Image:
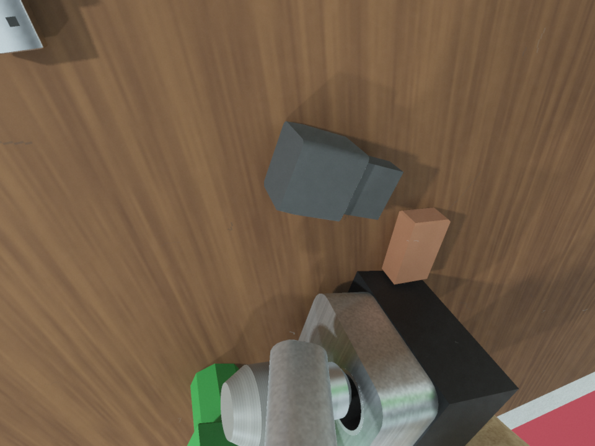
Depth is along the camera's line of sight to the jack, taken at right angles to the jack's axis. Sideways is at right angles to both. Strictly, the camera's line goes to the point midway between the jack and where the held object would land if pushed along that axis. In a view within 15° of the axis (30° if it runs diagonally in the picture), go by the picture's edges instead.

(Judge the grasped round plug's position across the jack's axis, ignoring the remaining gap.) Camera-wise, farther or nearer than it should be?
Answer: Nearer
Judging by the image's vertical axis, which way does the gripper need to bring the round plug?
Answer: Down
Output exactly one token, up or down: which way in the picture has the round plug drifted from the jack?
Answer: up
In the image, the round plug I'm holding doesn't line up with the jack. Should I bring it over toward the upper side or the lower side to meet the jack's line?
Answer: lower
